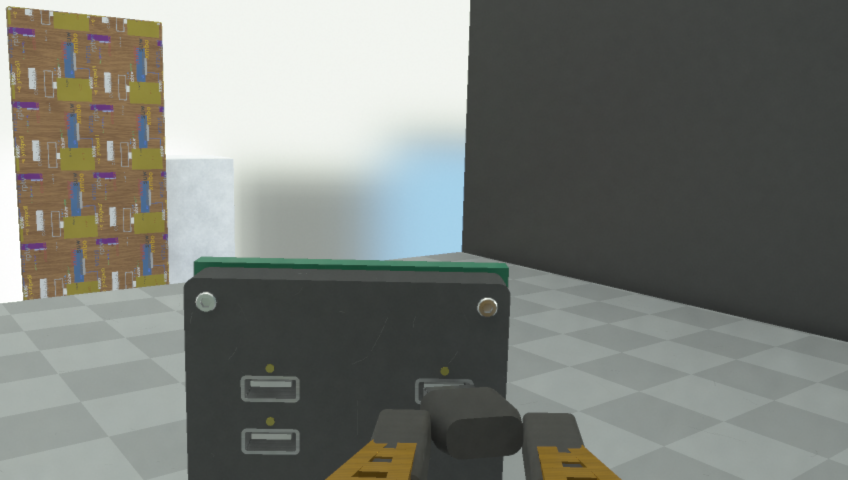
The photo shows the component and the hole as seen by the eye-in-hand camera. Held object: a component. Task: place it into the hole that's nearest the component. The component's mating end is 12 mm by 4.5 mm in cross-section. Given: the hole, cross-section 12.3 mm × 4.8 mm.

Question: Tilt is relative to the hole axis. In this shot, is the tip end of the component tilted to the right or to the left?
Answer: It's tilted to the left.
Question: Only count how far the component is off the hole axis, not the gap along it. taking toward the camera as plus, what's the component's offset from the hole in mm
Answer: +1.0 mm
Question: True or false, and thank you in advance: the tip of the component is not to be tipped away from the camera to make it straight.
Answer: True
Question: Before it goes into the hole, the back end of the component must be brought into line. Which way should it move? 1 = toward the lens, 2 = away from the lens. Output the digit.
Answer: 2
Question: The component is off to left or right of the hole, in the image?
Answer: Right
